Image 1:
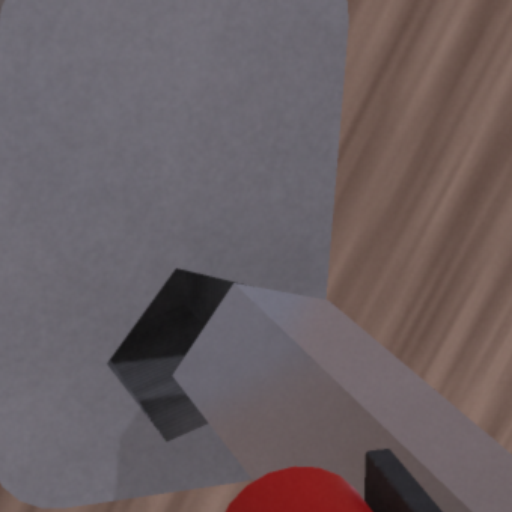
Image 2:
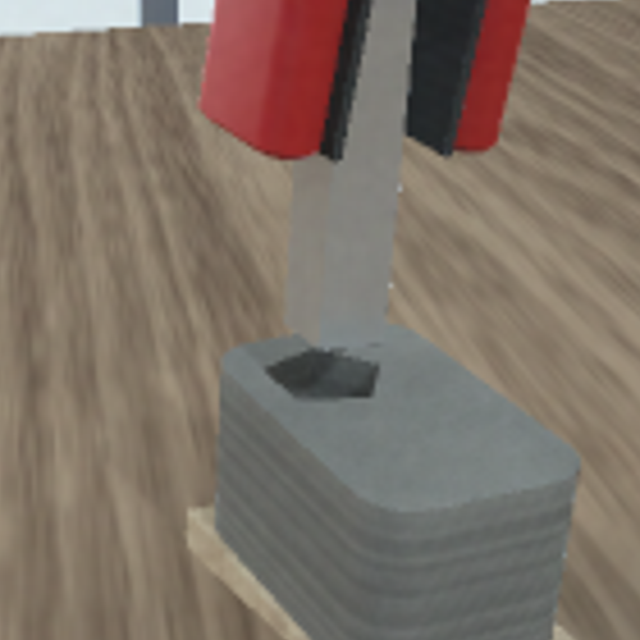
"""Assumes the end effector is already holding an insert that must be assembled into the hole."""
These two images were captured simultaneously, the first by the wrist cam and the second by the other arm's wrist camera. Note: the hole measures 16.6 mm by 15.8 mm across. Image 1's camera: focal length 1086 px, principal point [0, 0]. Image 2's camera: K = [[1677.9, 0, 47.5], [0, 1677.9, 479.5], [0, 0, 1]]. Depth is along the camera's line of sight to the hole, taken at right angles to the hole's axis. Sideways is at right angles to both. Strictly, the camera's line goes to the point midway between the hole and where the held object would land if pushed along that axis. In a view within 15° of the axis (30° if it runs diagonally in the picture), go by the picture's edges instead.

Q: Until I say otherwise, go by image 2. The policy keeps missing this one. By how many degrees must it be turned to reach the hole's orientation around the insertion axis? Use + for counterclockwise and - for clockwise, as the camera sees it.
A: -3°
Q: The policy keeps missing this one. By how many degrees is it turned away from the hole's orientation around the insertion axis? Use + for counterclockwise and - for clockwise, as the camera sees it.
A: 3°
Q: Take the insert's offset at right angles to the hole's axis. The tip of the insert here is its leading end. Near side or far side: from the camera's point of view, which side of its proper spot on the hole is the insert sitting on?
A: Near side
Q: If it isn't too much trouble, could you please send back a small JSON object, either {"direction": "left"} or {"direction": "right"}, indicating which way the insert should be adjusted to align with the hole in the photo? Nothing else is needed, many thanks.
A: {"direction": "left"}
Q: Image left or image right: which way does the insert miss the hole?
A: Image right
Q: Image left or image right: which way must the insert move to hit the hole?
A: Image left
